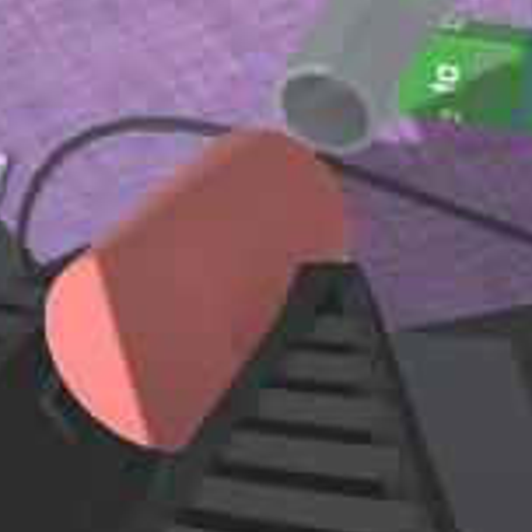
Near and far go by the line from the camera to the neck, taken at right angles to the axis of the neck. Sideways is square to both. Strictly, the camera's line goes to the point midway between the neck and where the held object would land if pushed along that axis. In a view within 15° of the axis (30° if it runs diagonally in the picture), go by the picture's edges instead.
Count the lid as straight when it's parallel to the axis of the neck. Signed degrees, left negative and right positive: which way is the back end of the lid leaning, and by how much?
-9°
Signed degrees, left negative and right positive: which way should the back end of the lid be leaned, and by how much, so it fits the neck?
+9°
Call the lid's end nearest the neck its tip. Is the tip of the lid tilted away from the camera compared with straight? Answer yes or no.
yes
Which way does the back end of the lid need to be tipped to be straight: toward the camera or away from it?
The back end needs to be tipped away from the camera.
